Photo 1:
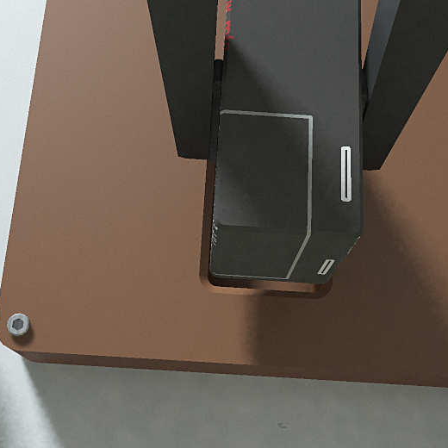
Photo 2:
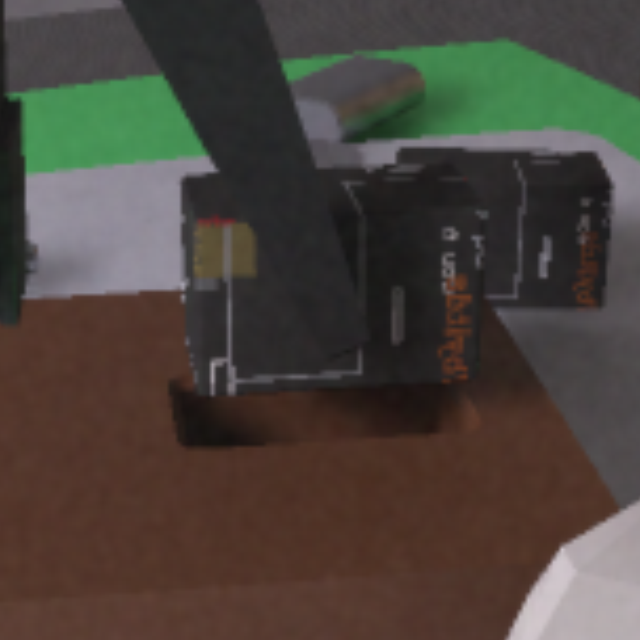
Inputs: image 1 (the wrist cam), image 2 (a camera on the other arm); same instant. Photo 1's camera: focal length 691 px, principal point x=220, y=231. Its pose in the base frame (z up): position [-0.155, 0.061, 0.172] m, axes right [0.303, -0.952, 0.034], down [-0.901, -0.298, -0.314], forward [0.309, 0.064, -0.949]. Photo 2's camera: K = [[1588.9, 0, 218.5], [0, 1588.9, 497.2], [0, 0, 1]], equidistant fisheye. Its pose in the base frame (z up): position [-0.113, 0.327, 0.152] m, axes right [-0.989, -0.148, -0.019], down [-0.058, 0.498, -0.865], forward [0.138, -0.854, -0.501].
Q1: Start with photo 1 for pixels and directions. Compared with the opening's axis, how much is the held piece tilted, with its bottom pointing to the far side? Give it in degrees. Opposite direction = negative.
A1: 0
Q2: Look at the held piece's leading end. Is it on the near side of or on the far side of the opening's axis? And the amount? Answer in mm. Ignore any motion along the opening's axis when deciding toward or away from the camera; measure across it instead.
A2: Near side, 1.3 mm
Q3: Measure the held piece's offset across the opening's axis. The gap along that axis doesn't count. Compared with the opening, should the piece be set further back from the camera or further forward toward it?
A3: Further back
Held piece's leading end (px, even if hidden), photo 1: x=272, y=172
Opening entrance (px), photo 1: x=269, y=182
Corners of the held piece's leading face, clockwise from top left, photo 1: x=225, y=73, x=326, y=80, x=325, y=281, x=212, y=274
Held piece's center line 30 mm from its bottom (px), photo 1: x=290, y=108
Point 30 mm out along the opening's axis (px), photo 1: x=284, y=124
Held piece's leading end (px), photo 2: x=328, y=359
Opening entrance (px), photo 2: x=321, y=402
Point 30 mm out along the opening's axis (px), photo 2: x=323, y=251
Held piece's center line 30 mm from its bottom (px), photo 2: x=330, y=205
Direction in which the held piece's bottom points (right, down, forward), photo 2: [0.02, 0.86, 0.50]
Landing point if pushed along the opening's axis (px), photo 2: x=328, y=402
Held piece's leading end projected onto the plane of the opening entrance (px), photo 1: x=268, y=187
